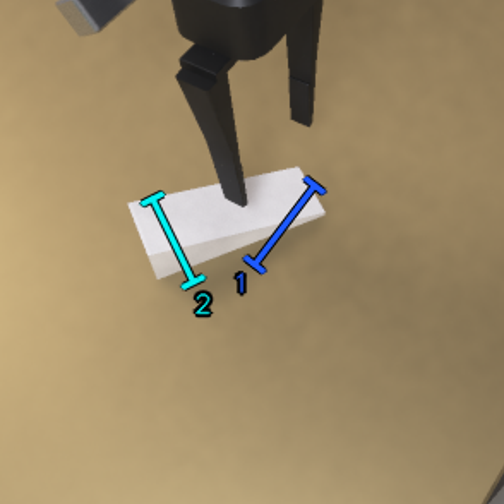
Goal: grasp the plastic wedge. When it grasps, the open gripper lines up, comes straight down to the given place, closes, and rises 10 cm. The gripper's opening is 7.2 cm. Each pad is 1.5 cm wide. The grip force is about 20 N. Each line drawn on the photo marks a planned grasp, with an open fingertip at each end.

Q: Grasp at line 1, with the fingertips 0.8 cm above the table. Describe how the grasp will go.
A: It slips out of the fingers as they lift.
